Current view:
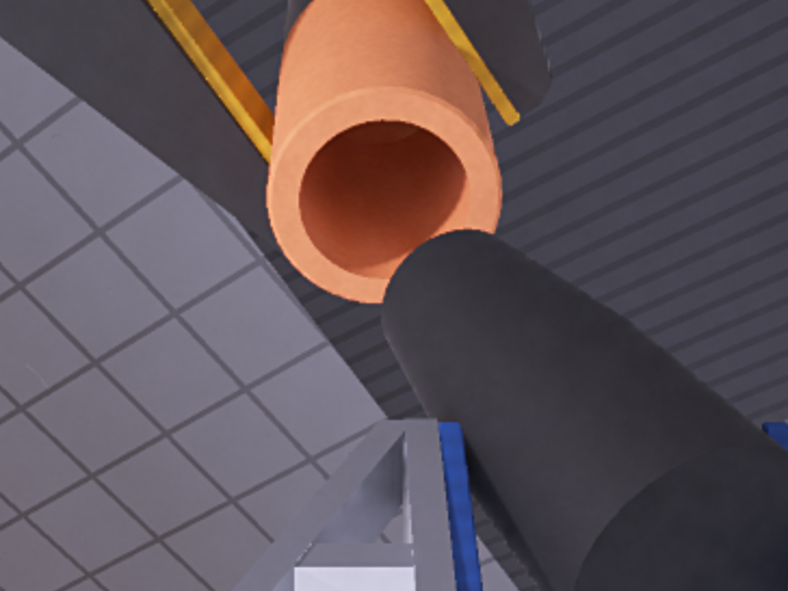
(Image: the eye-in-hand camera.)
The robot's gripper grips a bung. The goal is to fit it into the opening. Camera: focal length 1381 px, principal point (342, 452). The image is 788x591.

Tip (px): (451, 299)
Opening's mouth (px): (384, 202)
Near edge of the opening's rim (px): (375, 120)
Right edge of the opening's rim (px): (470, 192)
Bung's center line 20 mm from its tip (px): (580, 438)
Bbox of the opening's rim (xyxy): [299, 120, 470, 278]
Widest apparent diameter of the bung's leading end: 155 px
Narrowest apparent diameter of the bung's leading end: 120 px
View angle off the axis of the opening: 24 degrees
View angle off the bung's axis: 38 degrees
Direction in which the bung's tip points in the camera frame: [-0.36, -0.54, 0.76]
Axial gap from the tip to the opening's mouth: 25.2 mm
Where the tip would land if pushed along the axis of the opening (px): (433, 168)
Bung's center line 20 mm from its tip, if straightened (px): (471, 447)
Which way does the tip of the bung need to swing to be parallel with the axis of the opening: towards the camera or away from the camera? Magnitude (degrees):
3 degrees away
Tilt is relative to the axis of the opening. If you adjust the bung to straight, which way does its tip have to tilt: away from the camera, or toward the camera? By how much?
Away from the camera, 3 degrees
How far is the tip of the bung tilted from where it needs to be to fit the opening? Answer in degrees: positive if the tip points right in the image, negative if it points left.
-21°
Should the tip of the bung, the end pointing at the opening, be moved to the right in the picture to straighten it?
Yes
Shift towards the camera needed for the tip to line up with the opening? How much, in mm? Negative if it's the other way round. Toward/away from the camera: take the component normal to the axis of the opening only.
-2.8
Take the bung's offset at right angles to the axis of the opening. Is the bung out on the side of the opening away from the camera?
No
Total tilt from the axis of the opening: 21 degrees
